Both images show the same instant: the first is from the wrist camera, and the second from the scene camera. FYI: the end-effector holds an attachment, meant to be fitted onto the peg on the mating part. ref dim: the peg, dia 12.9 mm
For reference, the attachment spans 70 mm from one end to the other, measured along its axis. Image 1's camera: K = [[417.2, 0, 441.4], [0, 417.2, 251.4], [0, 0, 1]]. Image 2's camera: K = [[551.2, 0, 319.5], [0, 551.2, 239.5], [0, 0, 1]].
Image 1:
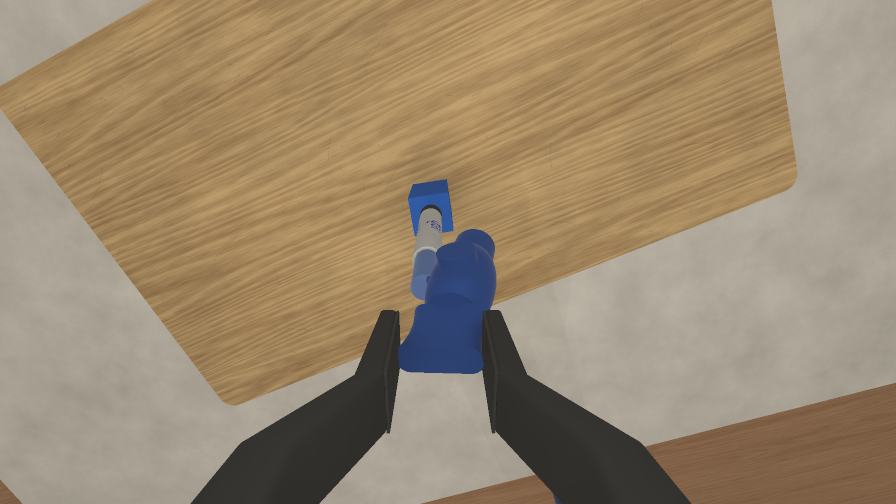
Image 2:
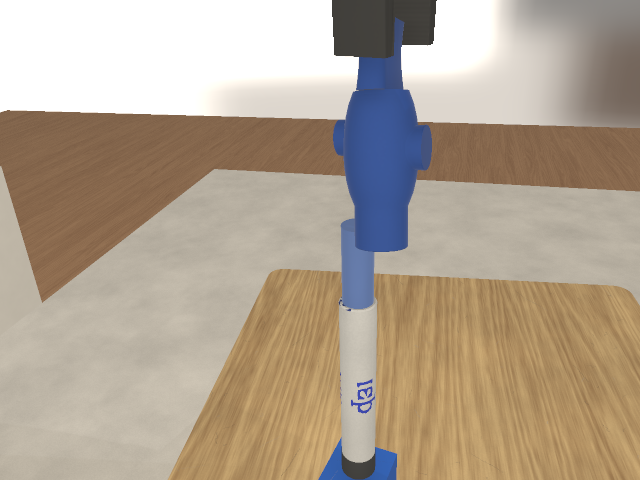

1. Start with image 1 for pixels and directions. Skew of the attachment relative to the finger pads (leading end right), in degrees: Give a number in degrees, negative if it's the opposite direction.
12
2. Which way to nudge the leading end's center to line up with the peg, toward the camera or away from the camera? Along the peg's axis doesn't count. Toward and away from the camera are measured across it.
Away
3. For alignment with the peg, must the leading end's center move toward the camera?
No
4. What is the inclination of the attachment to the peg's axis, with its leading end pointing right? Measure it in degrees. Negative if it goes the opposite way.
13
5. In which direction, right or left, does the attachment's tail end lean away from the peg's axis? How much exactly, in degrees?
Left, 13°
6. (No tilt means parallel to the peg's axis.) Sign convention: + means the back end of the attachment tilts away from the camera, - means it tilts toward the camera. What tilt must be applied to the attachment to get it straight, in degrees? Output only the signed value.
-7
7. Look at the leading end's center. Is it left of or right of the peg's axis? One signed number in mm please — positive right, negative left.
23
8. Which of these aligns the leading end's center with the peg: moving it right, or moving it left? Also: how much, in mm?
Left, 23 mm
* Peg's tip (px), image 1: (424,287)
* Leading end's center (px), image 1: (474,247)
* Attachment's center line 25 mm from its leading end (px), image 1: (465,277)
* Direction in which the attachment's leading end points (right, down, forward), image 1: [0.21, -0.45, 0.87]
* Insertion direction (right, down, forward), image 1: [0.00, -0.34, 0.94]
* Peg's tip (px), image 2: (357,225)
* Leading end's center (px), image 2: (381,246)
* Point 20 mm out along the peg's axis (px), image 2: (357,175)
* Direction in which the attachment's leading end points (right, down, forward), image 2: [0.02, 0.98, 0.20]
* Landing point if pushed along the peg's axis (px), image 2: (380,261)
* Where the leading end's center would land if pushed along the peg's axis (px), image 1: (473,243)
